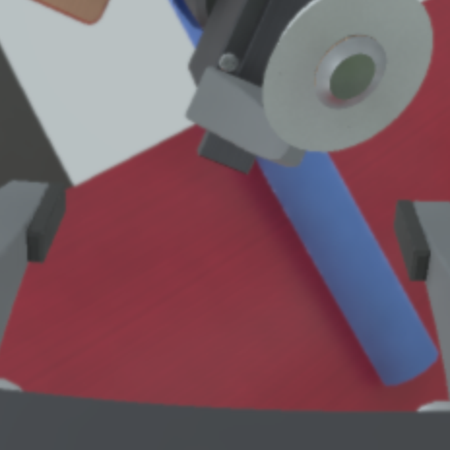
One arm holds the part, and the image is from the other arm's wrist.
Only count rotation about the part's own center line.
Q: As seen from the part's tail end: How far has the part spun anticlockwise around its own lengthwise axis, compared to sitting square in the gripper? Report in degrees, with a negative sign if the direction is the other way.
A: 20
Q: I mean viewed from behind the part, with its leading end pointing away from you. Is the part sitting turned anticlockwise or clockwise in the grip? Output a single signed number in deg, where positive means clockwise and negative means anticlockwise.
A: -20
